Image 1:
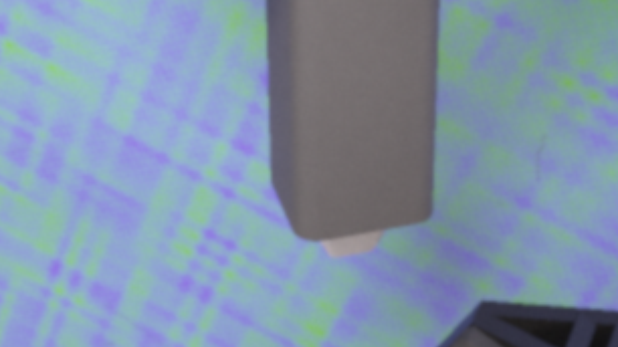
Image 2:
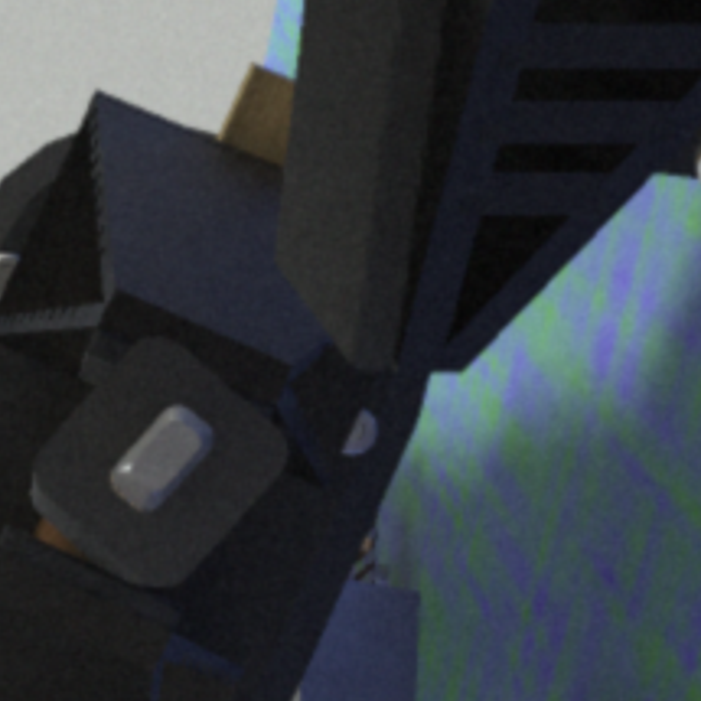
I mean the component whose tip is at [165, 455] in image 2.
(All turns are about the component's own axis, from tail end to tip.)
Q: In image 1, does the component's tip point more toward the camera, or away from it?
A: away

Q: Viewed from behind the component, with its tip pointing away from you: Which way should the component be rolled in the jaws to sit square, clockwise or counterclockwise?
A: clockwise
